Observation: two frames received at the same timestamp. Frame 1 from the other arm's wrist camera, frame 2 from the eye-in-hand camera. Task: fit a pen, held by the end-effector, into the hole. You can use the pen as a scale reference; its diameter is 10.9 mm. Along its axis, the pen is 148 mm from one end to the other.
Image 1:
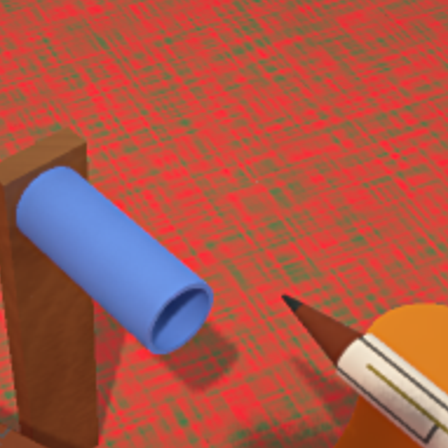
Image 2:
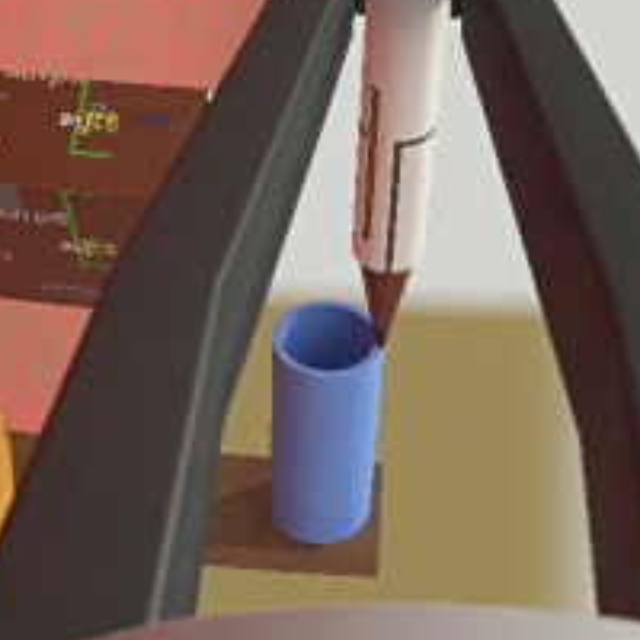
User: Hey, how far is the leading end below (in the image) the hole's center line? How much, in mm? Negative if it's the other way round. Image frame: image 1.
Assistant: -18.6
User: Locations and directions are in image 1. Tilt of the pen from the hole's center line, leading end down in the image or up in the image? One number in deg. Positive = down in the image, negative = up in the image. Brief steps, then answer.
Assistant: Leading end at (283, 295)
30 mm back along its center line: (384, 379)
If it were straight, that would be at (385, 379)
The difference has a component of 0.7 px down in the image
At about 4.98 px/mm, that's 0.7 / 4.98 = 0.1 mm
Its tail end leans asin(0.1 / 30) = 0° that way
So: 0
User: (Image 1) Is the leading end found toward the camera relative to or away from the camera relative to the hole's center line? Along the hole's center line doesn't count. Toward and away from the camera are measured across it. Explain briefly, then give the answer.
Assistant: Image 1: leading end at (283, 295), hole at (180, 319)
Image 2: leading end at (379, 347), hole at (327, 337)
Let g be the gap along the axis, d the offset away from image 1's camera, and s the offset downward in image 1
s ≈ -18.6 mm
In image 1 it looks 13.3 mm out along the axis: 0.87 g + 0.49 d + 0.02 s = 13.3
In image 2 it looks 8.5 mm across the axis (right is positive): -0.85 d - 0.53 s = 8.5
Solving: g = 14.8 mm, d = 1.6 mm
So: away
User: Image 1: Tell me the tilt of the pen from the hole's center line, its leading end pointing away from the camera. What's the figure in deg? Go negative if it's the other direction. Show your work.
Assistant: If it were straight, the pen would be seen about 64° from end-on
It's seen about 63° from end-on
Its tail end leans 64 - 63 = 1° toward the camera, so its leading end points away from the camera
So: +1
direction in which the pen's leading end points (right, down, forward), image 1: [-0.60, -0.62, 0.51]
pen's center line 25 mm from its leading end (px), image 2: (388, 233)
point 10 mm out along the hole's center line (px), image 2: (329, 297)
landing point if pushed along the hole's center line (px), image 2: (374, 406)
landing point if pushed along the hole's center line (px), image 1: (237, 258)
